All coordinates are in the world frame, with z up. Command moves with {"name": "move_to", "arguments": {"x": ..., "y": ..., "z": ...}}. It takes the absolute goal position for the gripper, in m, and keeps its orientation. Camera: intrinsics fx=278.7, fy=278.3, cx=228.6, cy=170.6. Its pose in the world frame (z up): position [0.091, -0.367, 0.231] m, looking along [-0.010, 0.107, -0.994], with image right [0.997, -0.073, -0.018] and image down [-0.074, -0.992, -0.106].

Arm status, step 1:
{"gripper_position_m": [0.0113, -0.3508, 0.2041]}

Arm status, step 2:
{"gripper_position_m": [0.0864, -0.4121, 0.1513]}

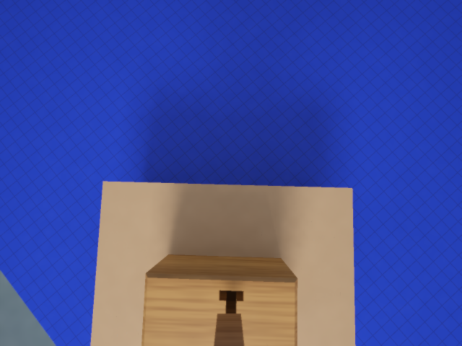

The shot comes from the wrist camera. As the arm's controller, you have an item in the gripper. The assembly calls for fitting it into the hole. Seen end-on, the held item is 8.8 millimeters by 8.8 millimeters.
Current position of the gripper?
[0.0864, -0.4121, 0.1513]
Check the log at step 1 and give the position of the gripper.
[0.0113, -0.3508, 0.2041]
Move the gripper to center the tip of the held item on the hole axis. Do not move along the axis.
{"name": "move_to", "arguments": {"x": 0.0874, "y": -0.4075, "z": 0.1513}}
